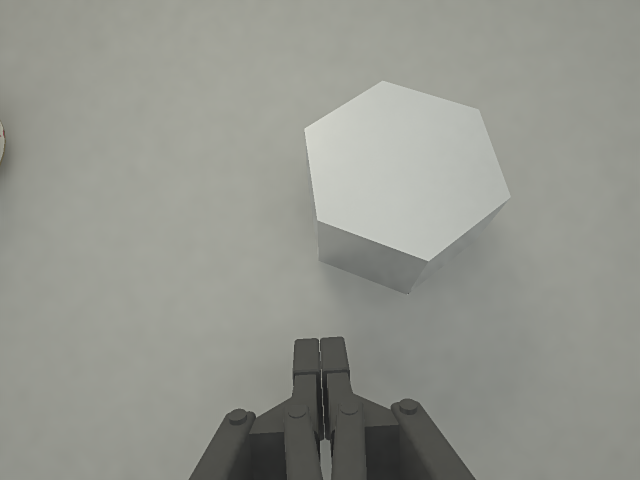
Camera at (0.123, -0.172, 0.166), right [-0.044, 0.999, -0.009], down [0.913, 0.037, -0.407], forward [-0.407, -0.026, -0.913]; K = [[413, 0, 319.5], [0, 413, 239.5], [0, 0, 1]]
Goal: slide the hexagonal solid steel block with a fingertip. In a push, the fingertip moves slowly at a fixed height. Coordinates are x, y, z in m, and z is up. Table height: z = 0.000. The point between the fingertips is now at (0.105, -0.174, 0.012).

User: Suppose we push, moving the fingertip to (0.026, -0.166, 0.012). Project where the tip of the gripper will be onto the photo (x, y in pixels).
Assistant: (346, 182)

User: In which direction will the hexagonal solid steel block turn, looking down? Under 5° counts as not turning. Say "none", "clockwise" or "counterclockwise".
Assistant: clockwise

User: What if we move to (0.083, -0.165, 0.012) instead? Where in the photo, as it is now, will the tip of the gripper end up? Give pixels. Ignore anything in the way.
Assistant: (347, 311)

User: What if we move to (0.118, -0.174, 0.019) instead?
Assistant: (319, 409)

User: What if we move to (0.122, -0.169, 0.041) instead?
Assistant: (332, 420)

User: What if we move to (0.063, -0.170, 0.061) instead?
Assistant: (337, 200)
